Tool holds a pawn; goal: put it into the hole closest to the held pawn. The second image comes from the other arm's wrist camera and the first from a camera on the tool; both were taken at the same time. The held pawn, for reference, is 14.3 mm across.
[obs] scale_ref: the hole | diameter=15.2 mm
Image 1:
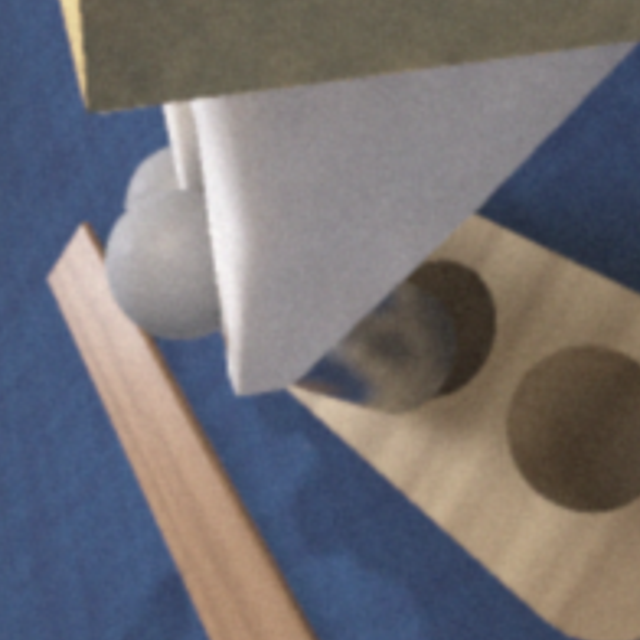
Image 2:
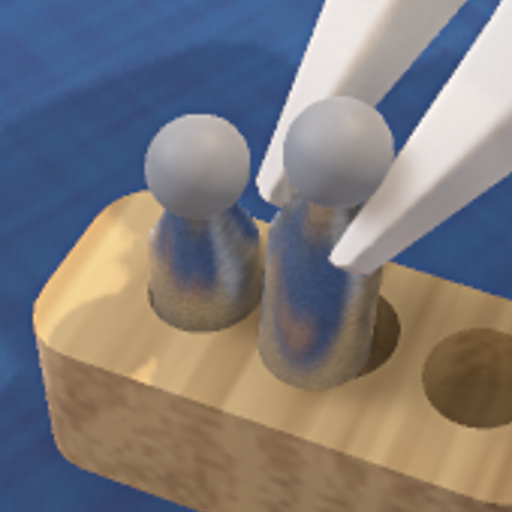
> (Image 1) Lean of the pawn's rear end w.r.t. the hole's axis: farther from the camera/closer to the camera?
Closer

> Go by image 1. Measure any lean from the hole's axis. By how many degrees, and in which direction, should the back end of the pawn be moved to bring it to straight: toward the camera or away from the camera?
4.7°, away from the camera

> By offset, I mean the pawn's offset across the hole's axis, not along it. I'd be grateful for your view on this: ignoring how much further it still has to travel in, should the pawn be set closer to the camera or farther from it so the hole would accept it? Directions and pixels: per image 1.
closer

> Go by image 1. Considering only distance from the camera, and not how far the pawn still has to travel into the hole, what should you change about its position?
Move it closer to the camera

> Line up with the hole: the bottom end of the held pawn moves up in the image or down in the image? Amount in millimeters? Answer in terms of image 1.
Up, 3.5 mm

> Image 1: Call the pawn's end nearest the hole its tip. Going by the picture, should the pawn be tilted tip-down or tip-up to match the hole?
tip-up
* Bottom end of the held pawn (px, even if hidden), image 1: [397, 350]
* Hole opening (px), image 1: [432, 327]
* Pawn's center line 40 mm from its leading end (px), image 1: [132, 245]
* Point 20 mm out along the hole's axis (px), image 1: [307, 285]
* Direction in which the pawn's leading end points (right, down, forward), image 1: [0.71, 0.28, 0.64]
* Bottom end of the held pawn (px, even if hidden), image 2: [314, 346]
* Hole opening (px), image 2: [341, 330]
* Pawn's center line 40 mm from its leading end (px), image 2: [342, 117]
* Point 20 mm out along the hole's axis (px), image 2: [341, 227]
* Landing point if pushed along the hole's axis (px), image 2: [314, 350]
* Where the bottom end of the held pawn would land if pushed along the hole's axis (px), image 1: [401, 351]
